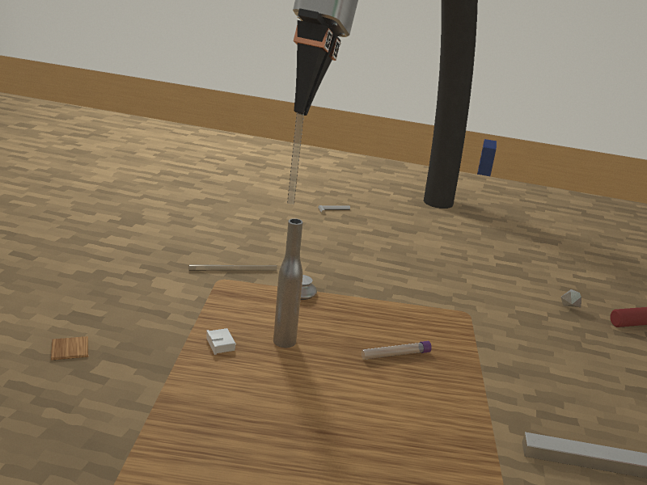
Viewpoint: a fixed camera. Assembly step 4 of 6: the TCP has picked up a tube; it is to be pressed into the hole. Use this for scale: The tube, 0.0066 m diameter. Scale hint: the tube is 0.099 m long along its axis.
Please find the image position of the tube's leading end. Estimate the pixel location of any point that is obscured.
(290, 203)
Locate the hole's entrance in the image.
(295, 221)
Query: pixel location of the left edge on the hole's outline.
(289, 220)
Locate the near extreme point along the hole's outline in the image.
(295, 223)
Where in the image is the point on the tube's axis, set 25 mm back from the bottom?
(293, 175)
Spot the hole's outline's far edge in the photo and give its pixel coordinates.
(295, 219)
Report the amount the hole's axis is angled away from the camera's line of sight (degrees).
66 deg
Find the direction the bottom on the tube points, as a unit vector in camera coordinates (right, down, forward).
[-0.11, 0.99, 0.07]
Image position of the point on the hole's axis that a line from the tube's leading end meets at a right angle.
(297, 205)
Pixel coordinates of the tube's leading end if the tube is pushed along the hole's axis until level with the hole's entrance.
(289, 219)
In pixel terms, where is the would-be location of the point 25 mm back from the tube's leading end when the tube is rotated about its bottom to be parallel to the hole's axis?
(293, 177)
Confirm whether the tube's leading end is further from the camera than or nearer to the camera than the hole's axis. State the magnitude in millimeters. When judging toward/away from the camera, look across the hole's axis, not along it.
Hard to tell from this view: probably between 5.0 mm nearer and 5.0 mm further. A closer look or another angle would help.
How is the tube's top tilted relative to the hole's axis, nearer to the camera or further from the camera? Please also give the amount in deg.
further, 21 deg
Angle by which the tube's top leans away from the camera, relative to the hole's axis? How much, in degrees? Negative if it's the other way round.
21
